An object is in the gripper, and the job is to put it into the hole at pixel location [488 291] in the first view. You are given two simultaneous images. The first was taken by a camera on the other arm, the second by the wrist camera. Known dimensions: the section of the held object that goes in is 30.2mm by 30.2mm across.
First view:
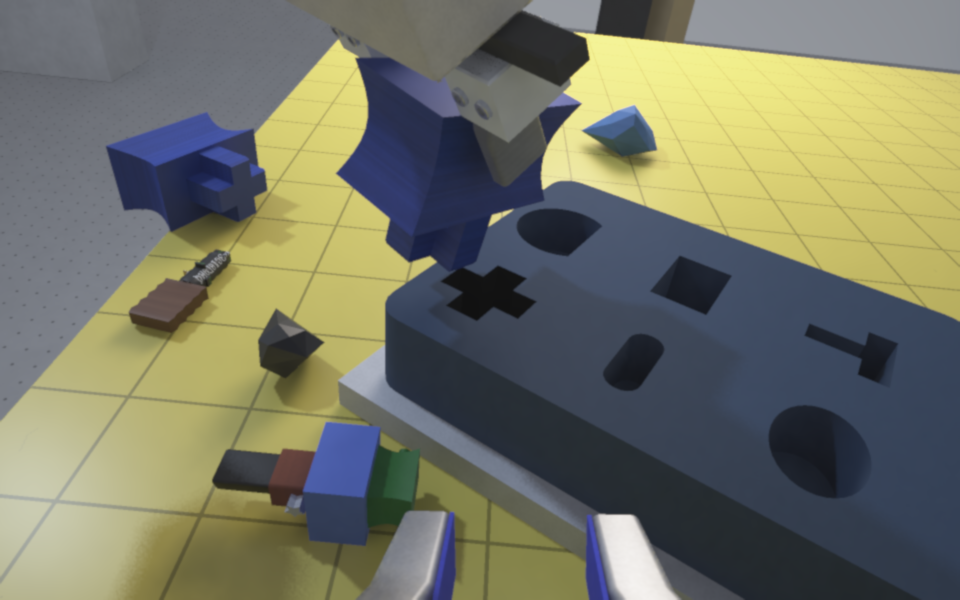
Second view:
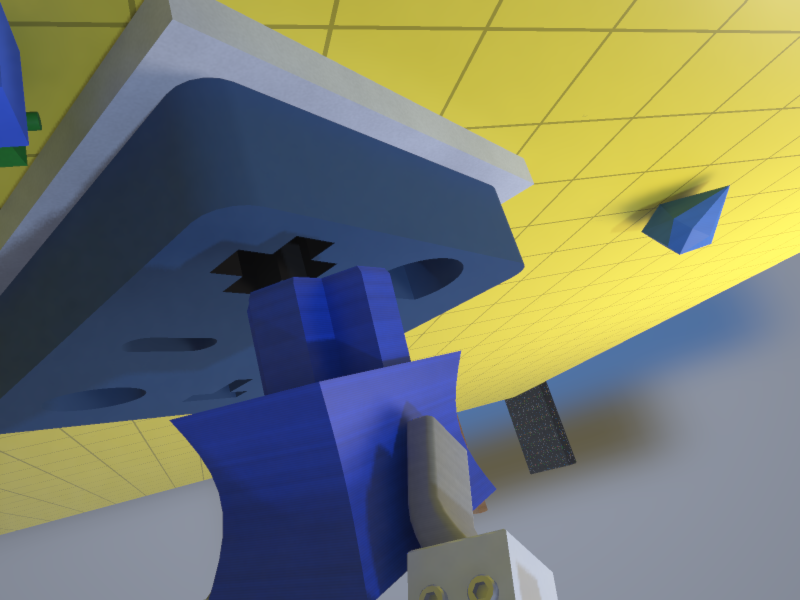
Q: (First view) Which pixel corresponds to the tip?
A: (431, 243)
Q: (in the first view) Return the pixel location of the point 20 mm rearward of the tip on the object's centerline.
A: (446, 189)
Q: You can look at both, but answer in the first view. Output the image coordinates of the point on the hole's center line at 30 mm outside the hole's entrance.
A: (497, 212)
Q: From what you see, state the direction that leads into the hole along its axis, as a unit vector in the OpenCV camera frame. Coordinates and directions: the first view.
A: [-0.09, 0.80, 0.60]
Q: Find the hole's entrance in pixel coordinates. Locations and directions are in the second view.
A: (277, 268)
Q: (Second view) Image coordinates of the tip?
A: (316, 286)
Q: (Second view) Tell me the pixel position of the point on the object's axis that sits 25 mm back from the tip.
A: (341, 401)
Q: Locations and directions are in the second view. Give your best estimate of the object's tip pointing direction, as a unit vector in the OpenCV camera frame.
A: [-0.24, -0.96, 0.13]
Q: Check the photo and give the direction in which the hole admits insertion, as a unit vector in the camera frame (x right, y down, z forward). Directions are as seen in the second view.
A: [-0.28, -0.91, 0.31]
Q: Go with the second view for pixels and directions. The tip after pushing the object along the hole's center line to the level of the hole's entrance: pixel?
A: (300, 227)
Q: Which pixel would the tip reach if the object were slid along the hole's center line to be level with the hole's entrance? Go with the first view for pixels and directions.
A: (429, 279)
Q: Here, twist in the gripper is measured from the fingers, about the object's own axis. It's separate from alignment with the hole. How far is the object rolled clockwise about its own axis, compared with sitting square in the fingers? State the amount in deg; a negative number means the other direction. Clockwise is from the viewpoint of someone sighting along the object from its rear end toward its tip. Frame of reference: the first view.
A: -5
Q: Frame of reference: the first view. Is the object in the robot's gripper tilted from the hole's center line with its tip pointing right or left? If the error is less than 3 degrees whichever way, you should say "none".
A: left
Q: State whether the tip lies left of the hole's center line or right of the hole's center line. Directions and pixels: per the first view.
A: left
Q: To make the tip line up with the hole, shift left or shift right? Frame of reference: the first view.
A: right
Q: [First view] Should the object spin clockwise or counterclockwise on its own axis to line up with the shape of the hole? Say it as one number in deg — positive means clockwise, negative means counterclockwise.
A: -10
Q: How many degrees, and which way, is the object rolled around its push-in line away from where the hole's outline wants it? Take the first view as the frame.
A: 10° clockwise.
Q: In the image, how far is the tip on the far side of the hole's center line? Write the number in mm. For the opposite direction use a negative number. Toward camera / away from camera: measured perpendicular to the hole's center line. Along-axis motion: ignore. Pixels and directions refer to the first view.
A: 3.9
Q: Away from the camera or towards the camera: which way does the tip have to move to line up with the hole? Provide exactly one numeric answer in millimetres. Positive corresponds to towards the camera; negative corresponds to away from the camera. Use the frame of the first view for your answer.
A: 3.9
